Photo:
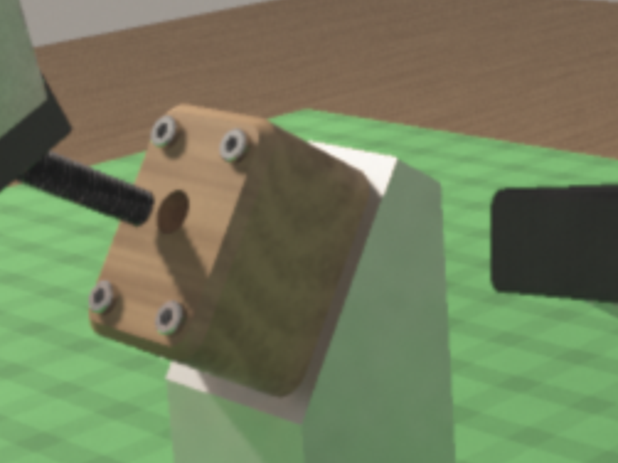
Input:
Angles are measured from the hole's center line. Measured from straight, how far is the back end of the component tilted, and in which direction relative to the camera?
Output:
7°, away from the camera
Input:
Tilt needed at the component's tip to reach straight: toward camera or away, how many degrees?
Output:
Away, 7°
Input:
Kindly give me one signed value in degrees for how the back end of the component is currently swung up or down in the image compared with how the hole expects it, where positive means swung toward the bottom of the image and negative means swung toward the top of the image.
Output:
+2°
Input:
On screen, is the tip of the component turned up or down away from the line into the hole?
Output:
up
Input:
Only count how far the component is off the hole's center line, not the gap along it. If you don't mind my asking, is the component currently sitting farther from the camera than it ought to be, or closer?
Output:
farther
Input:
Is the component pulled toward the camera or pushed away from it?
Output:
pushed
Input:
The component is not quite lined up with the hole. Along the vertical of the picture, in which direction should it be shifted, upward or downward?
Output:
Upward
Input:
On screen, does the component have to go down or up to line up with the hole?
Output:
Up
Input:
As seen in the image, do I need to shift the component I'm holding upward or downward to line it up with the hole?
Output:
upward
